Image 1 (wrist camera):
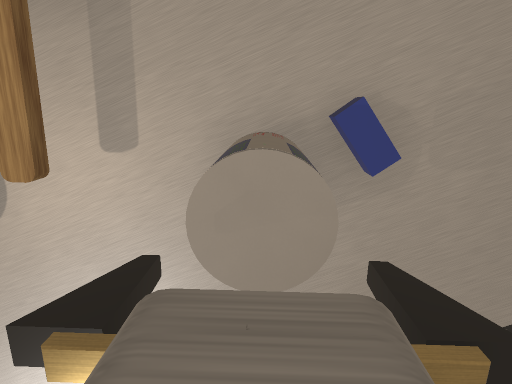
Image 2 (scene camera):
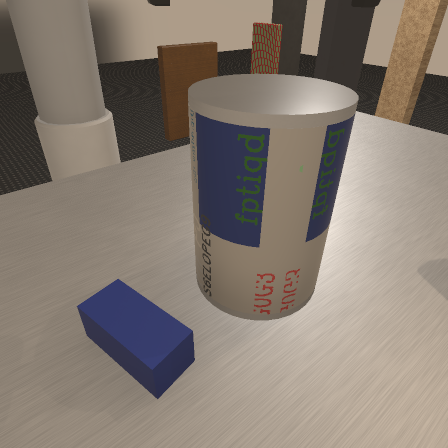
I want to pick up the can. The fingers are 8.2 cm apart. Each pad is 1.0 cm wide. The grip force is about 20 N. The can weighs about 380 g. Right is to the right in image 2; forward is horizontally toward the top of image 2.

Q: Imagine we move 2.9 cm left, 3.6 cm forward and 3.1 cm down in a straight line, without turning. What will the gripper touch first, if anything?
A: Nothing
